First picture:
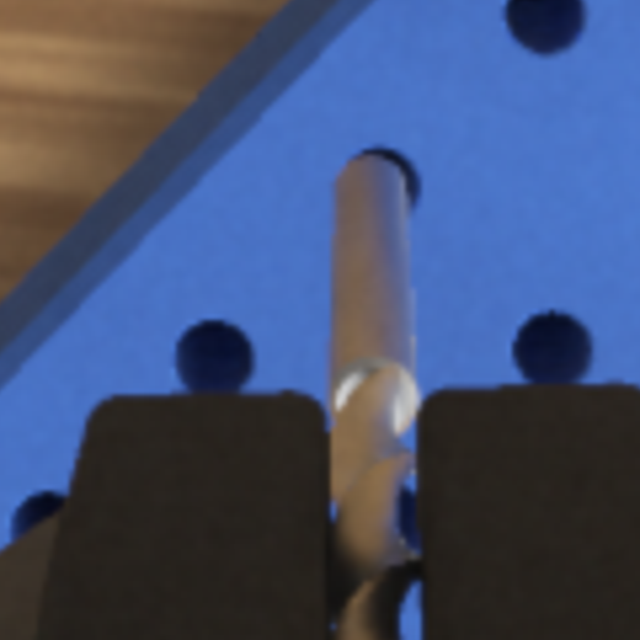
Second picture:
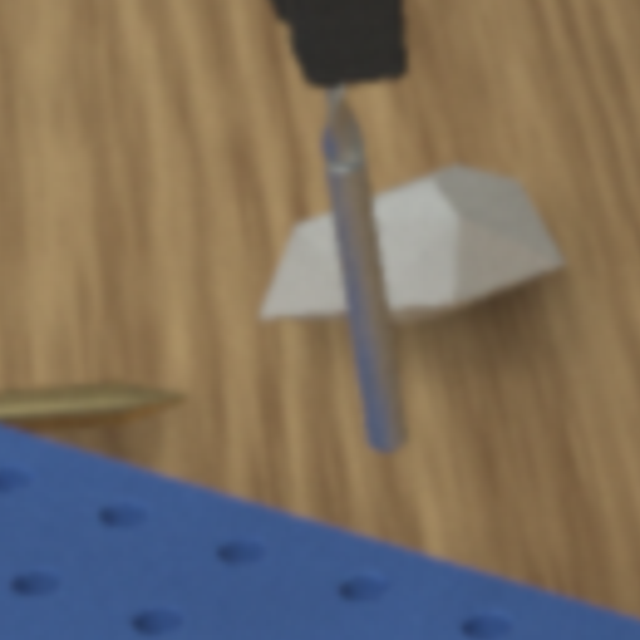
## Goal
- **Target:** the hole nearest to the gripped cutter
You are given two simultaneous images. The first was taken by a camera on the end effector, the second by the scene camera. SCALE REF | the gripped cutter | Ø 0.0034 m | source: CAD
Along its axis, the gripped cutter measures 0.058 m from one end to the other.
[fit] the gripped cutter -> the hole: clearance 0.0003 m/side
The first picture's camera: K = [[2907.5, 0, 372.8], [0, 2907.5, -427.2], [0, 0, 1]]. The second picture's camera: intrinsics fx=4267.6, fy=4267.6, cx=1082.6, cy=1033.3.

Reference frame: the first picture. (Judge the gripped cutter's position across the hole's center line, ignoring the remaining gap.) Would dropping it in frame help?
Yes

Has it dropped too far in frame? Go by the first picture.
No

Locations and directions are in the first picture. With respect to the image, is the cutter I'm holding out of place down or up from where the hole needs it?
up

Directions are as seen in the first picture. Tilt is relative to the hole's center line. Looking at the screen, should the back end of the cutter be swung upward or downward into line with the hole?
upward
